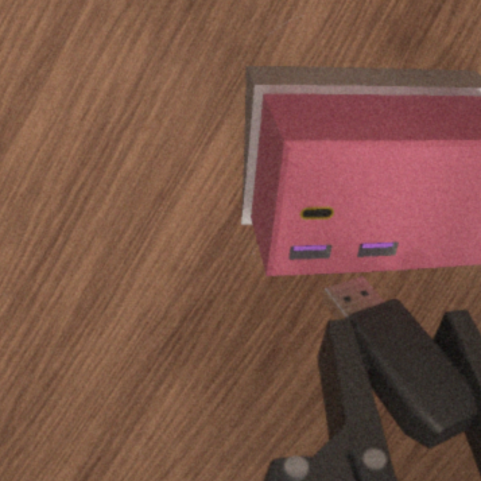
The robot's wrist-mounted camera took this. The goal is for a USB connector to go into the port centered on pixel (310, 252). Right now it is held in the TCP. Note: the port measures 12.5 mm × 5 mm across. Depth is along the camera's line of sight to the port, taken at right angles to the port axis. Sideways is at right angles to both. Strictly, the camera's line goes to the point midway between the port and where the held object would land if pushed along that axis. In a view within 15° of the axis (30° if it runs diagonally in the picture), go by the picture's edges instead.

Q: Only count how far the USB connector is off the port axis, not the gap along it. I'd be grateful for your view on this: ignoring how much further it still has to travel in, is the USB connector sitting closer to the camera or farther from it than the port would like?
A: closer

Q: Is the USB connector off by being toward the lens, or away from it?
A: Toward the lens, 5 mm.

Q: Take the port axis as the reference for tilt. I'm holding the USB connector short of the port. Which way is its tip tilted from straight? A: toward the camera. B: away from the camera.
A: A

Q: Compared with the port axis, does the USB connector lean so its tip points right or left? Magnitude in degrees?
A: left, 15 degrees

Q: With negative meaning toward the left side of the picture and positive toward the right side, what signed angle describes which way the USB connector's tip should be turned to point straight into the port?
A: +15°

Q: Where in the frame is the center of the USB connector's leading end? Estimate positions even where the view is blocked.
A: (342, 287)

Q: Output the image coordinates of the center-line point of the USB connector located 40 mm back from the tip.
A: (432, 402)

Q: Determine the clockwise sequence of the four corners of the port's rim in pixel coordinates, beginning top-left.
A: (290, 245), (332, 244), (329, 258), (288, 259)

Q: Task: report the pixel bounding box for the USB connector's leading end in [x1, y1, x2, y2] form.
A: [320, 275, 362, 300]

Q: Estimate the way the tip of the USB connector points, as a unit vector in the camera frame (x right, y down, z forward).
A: [-0.32, -0.49, 0.81]

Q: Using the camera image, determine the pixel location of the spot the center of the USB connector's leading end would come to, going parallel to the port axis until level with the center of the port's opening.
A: (320, 234)
